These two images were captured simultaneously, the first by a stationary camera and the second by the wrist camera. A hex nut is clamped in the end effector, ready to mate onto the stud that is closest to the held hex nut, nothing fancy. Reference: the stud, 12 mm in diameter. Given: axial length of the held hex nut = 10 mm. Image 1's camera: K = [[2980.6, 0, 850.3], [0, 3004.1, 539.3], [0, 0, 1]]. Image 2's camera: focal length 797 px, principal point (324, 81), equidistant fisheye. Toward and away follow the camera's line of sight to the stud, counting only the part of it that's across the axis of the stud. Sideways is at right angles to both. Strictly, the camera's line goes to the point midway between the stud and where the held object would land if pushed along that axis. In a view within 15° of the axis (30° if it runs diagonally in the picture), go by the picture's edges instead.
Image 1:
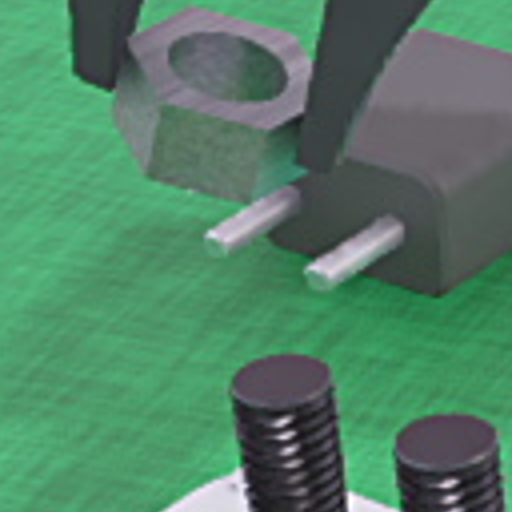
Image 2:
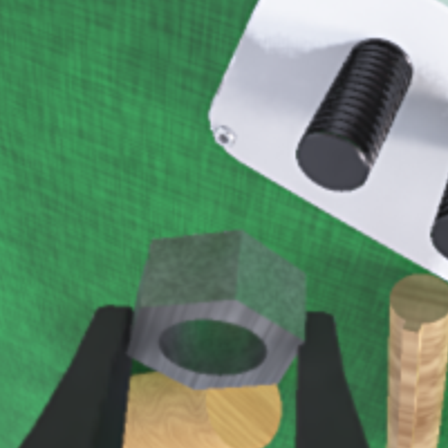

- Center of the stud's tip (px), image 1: (280, 378)
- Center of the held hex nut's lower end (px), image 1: (210, 144)
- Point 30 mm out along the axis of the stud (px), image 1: (248, 136)
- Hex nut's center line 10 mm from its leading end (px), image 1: (228, 68)
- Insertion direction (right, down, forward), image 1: [0.01, 0.83, 0.56]
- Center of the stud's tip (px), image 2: (331, 164)
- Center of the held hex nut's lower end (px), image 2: (219, 280)
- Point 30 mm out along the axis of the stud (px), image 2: (251, 318)
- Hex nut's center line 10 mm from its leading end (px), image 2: (212, 347)
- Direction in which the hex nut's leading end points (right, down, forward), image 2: [0.00, -0.64, 0.77]
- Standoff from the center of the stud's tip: 28 mm
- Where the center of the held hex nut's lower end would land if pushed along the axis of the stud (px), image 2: (297, 145)
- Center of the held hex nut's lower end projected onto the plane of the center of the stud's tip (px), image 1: (242, 364)
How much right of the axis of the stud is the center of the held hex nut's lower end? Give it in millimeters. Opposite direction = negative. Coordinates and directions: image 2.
-6
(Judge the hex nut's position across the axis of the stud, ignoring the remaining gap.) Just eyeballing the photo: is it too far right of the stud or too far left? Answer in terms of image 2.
It's too far left.
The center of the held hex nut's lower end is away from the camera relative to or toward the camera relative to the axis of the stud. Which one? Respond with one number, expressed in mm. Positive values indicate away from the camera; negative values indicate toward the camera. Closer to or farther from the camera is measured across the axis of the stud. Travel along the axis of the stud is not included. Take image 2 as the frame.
0
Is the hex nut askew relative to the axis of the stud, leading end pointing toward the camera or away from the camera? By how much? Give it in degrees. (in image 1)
Away, 10°
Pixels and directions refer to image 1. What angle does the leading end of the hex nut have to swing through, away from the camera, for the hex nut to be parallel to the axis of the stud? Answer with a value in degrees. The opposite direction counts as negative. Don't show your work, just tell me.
-10
